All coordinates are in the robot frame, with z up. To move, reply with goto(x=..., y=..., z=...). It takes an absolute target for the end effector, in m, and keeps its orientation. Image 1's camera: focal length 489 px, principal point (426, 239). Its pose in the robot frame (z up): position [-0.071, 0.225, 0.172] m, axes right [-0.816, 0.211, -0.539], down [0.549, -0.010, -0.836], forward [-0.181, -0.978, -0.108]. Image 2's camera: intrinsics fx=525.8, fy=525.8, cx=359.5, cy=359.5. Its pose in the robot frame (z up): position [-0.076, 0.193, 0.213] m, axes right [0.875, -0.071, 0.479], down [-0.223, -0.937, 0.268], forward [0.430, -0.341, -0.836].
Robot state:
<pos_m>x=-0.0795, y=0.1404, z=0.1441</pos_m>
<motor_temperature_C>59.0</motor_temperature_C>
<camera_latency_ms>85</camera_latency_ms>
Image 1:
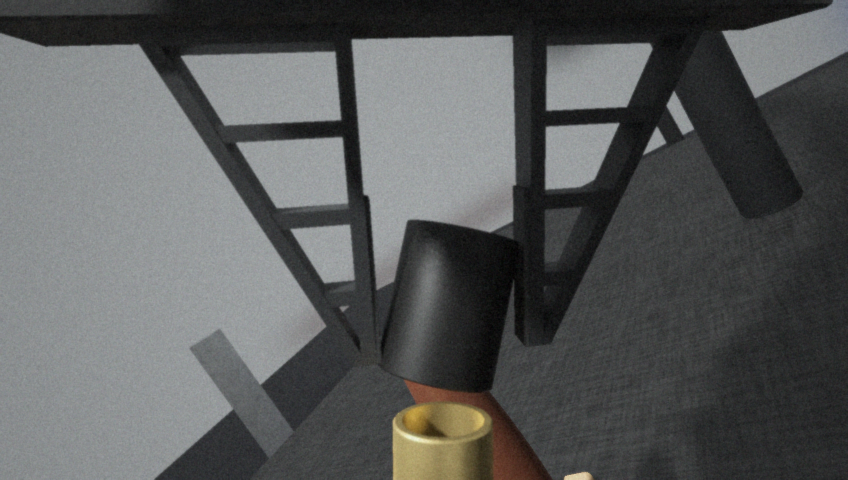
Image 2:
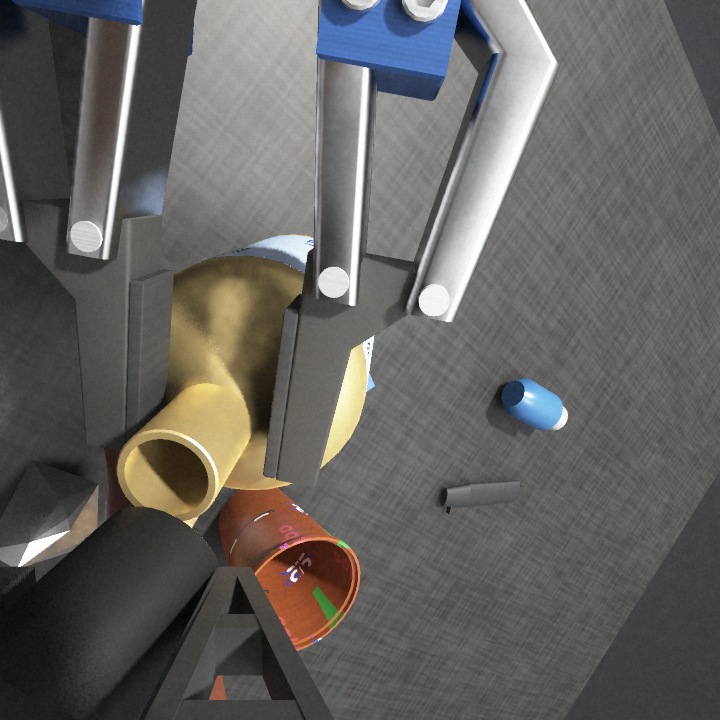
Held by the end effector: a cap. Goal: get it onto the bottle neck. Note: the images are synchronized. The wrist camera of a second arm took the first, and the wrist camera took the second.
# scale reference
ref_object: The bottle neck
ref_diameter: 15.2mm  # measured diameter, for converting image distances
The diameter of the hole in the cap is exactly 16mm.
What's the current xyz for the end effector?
x=-0.0795, y=0.1404, z=0.1441
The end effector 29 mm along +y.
goto(x=-0.0795, y=0.1694, z=0.1441)
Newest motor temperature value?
59.0 C
